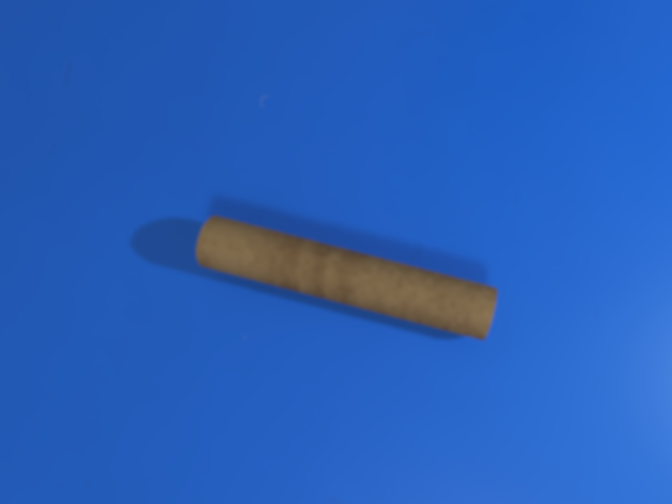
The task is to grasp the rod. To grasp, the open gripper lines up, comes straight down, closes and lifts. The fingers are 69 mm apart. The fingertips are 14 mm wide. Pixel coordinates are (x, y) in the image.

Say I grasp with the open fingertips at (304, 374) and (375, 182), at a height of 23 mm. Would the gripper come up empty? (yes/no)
yes
